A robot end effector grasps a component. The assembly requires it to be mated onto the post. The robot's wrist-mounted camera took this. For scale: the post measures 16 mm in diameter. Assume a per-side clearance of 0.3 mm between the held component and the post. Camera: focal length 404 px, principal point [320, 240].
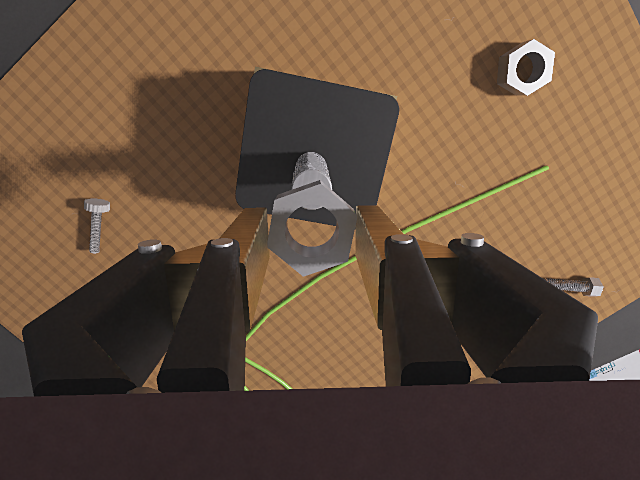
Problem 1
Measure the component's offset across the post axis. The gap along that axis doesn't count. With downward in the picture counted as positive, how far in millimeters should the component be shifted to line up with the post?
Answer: -7.3 mm
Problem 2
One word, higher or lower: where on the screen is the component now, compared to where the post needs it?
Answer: lower
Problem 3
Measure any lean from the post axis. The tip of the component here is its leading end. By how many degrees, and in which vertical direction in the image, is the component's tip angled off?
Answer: 6° down
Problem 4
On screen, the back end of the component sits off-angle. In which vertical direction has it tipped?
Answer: Up
